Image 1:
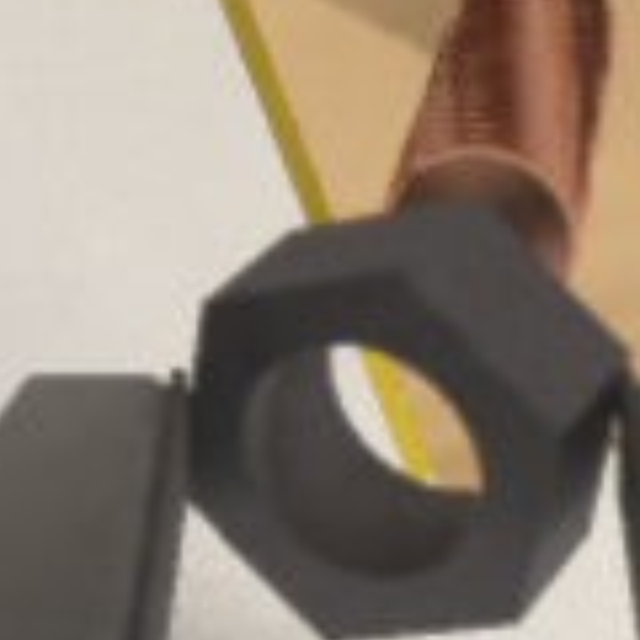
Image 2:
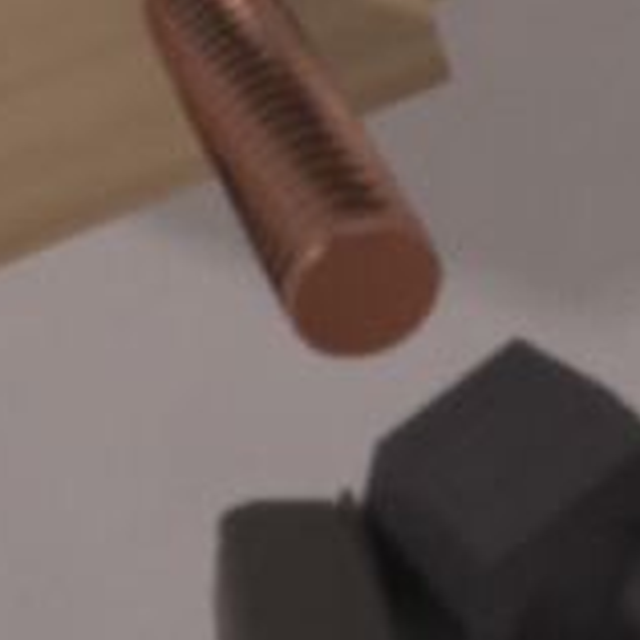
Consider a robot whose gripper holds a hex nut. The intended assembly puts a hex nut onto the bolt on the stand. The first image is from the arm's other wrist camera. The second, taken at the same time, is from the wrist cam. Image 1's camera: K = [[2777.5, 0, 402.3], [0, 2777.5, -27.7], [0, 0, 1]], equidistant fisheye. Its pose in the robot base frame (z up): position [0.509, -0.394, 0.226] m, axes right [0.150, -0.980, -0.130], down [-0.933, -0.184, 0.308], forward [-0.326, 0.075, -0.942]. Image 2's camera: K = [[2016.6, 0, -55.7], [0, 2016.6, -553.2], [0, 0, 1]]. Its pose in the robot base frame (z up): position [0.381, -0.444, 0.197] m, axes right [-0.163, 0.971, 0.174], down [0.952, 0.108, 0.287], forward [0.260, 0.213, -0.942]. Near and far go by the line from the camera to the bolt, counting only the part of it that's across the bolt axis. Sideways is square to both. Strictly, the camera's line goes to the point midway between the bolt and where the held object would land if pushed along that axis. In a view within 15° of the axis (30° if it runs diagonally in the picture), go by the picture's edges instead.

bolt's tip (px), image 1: (477, 242)
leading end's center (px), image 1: (442, 379)
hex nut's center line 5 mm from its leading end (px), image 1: (395, 428)
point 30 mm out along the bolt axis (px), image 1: (394, 553)
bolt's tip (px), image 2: (366, 293)
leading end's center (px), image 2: (473, 489)
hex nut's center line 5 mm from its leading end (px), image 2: (541, 560)
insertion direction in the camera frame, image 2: [-0.17, -0.29, 0.94]
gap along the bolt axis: 15 mm
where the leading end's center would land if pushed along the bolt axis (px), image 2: (366, 293)
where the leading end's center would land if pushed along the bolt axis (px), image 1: (478, 243)
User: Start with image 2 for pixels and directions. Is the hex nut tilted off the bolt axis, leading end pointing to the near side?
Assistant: yes
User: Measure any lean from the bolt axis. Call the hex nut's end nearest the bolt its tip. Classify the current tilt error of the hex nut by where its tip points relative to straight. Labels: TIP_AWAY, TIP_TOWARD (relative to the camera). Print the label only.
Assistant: TIP_TOWARD
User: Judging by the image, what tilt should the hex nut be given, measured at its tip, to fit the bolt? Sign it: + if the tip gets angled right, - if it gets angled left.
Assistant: 15°
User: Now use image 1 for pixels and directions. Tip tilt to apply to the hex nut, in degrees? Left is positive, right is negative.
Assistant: +16°
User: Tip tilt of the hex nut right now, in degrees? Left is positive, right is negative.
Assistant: -16°
